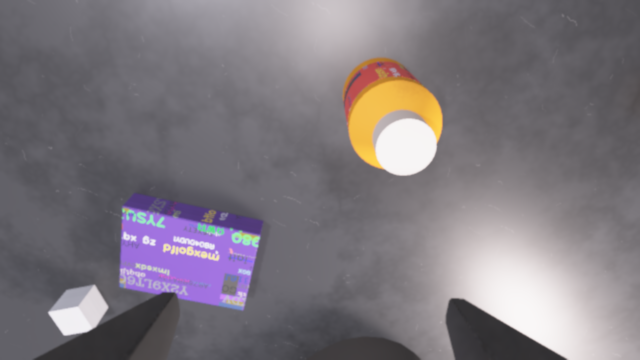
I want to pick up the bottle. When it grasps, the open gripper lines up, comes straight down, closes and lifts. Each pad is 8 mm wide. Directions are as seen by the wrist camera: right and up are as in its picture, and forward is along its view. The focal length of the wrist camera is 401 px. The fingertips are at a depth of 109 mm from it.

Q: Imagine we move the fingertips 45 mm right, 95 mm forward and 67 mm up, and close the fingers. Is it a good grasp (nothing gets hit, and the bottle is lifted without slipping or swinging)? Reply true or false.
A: true

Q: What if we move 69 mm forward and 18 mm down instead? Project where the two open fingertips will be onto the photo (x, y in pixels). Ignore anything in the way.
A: [233, 295] and [397, 299]

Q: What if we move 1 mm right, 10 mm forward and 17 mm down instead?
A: [192, 349] and [439, 354]
